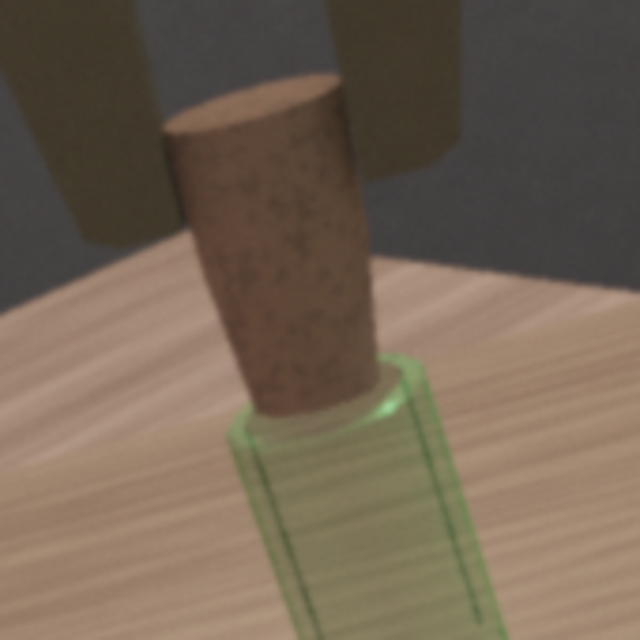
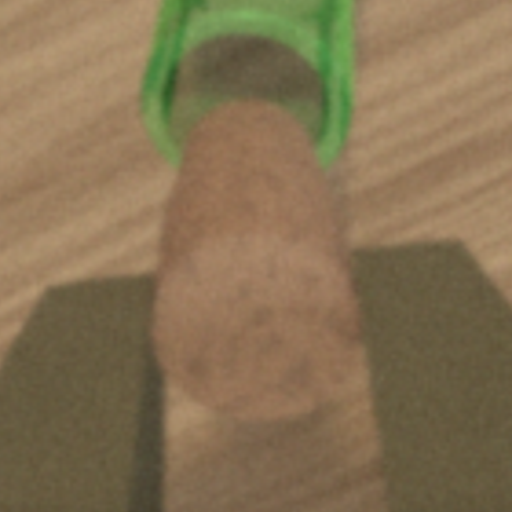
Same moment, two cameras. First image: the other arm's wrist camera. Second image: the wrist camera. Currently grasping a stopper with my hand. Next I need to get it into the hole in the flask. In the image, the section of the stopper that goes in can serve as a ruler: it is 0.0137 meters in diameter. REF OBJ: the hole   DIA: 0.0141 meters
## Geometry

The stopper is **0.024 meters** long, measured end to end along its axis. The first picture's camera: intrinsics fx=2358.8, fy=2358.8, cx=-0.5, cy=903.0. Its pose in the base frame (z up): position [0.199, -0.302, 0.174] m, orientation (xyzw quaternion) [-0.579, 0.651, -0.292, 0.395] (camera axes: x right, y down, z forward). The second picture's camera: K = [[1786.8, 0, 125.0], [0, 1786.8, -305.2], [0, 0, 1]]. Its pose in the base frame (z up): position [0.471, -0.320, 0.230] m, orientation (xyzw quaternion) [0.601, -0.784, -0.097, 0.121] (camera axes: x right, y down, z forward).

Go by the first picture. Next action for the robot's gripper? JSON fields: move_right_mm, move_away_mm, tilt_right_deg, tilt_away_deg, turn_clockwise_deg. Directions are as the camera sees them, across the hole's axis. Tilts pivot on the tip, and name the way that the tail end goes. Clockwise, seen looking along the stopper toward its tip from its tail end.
{"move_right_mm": 0.3, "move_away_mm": 3.6, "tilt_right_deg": -6, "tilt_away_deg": -3, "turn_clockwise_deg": 0}
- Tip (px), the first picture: [316, 393]
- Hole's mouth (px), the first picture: [322, 399]
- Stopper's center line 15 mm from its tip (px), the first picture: [276, 216]
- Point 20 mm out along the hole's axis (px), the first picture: [247, 175]
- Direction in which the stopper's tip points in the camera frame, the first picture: [0.27, 0.86, 0.43]
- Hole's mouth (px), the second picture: [244, 108]
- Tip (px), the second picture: [248, 158]
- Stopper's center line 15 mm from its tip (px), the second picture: [253, 257]
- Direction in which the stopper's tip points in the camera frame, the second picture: [0.04, -0.23, 0.97]
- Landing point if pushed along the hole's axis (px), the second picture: [250, 146]
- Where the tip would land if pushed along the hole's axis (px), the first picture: [323, 413]
